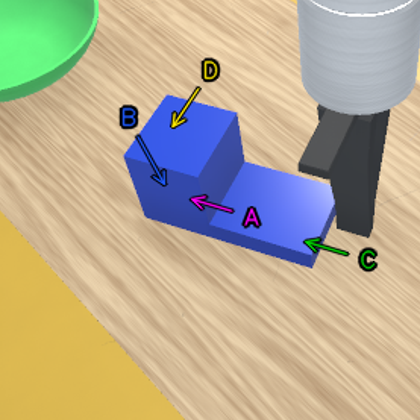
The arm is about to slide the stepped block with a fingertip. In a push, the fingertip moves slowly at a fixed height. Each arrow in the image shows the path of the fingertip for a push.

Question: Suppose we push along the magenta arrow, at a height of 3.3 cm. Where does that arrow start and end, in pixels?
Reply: From (231, 211) to (192, 199)

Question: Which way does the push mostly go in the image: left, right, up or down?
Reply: left

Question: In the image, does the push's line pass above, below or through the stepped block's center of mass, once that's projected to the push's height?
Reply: Below it

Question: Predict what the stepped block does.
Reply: It slides, and turns clockwise by about 20° (seen from above).
